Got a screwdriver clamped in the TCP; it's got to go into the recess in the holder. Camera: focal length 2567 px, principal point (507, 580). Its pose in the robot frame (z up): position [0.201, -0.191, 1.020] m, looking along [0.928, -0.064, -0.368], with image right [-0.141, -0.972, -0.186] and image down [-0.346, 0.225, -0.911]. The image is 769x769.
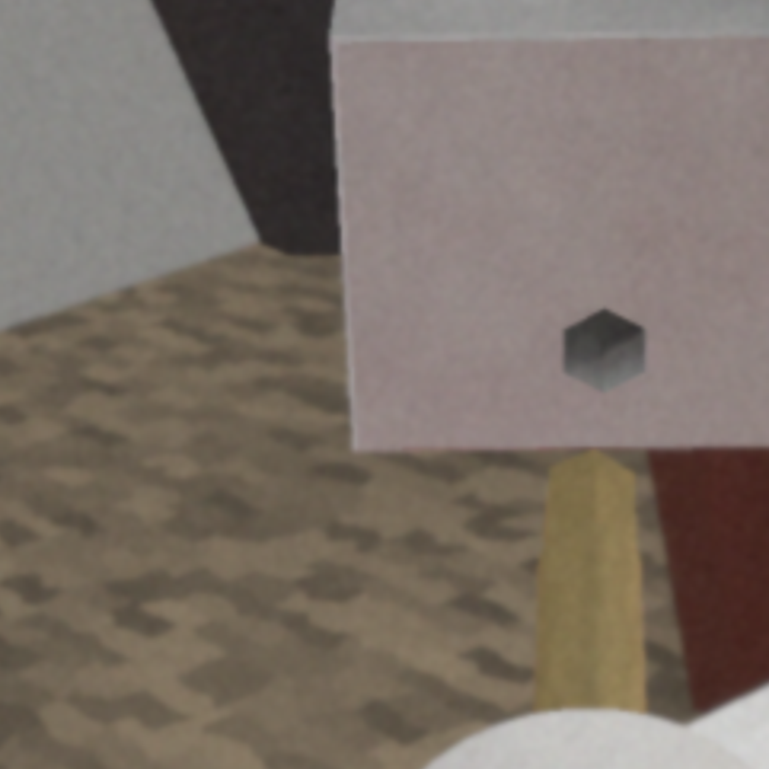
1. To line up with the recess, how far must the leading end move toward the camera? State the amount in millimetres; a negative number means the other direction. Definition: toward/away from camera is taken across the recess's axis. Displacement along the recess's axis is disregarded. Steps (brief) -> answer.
Leading end at (589, 488), recess at (604, 350)
Gap along the axis ≈ 11.6 mm
Pushed straight in, it lands at (585, 401)
Its miss has a component of 49.8 px away from the camera
Scale that way ≈ 12.58 px/mm
Offset = 49.8 / 12.58 = 4.0 mm
Final answer: +4.0
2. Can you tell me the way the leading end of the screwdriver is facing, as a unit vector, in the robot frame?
[0.97, -0.20, 0.15]
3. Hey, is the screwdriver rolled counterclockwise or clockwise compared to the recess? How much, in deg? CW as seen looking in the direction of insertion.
clockwise, 6°
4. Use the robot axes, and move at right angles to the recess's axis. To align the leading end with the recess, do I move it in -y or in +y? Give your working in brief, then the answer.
Move right ≈ 1.5 mm, along [-0.16, -0.98, -0.12]
Move away from the camera ≈ -4.0 mm, along [0.22, 0.09, -0.97]
y: 1.5 × -0.98 + -4.0 × 0.09 = -1.8 mm
Final answer: -y
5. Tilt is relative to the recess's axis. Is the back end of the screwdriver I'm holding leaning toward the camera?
Yes.
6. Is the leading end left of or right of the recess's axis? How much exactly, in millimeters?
left, 1.5 mm
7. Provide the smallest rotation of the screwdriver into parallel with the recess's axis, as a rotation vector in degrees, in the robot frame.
[-1, -2, 1]
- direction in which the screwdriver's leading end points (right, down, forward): [0.03, -0.52, 0.85]
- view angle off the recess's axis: 29°
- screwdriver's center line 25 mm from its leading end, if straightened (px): (600, 714)
